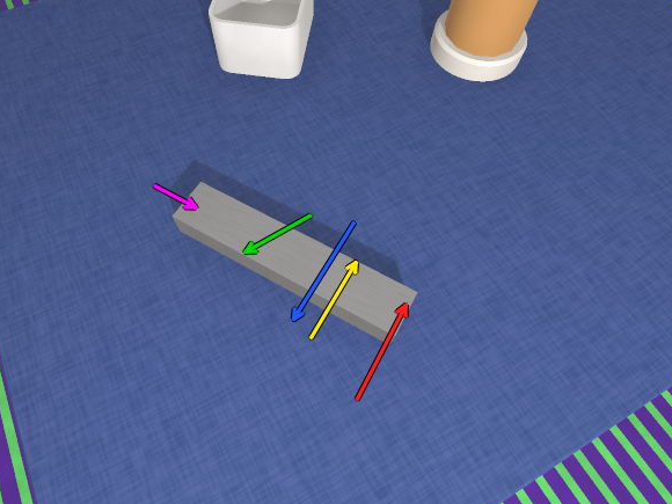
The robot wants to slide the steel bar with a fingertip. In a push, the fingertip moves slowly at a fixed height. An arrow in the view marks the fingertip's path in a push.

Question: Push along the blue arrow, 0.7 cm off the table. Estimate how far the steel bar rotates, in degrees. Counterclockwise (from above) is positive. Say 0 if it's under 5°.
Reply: -36
